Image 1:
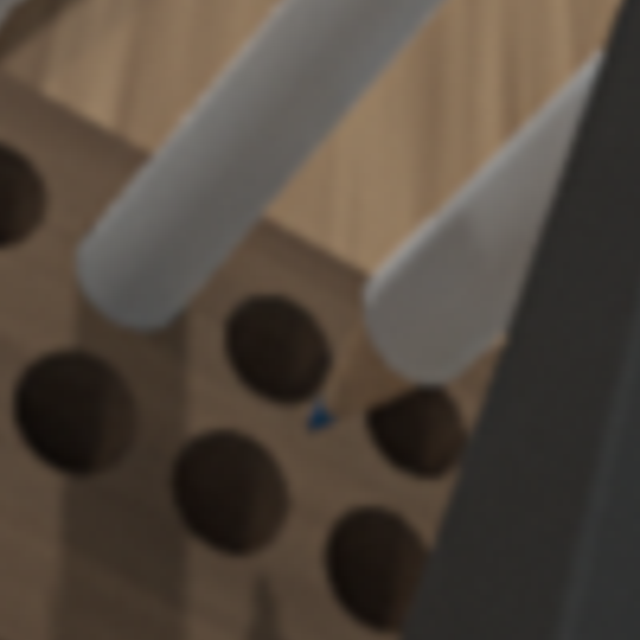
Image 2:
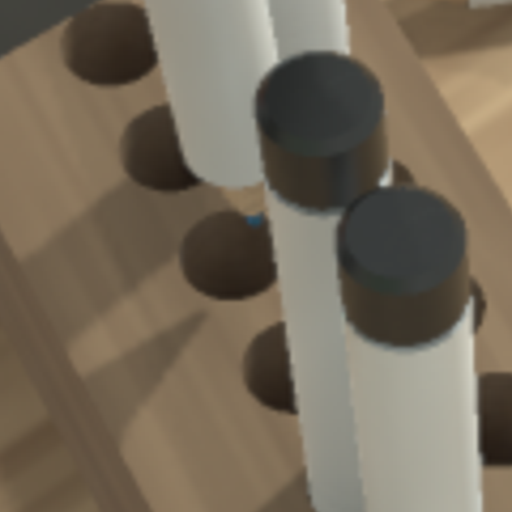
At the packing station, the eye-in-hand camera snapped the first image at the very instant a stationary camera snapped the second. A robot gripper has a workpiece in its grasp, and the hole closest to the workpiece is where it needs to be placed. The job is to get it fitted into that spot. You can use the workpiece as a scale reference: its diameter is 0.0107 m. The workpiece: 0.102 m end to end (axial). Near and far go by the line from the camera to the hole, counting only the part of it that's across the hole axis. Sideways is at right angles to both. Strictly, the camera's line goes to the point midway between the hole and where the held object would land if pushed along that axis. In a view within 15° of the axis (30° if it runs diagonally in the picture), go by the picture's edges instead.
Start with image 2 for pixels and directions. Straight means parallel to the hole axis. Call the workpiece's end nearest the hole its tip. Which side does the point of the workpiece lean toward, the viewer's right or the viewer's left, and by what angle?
The viewer's right, 2°

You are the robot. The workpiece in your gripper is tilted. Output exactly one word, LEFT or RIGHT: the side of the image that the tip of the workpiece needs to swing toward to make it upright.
LEFT

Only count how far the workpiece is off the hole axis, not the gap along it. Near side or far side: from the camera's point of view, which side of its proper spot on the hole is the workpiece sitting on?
Near side

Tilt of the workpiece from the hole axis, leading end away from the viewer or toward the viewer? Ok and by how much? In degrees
Away, 3°

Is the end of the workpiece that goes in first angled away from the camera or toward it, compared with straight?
away

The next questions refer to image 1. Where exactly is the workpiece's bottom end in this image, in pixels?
[311, 425]

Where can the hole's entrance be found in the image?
[231, 491]

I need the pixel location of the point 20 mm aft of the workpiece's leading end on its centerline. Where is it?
[446, 295]

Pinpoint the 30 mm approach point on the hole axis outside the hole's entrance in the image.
[427, 274]

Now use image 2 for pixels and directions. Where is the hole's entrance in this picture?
[233, 254]

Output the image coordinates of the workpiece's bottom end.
[255, 221]

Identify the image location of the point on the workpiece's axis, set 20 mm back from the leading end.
[232, 119]

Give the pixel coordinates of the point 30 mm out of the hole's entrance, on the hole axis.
[205, 89]

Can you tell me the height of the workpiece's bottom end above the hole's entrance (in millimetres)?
8.0 mm

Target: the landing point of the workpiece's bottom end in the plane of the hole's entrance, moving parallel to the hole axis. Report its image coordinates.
[262, 263]

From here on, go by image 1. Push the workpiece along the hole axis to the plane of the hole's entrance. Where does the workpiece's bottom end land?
[261, 481]
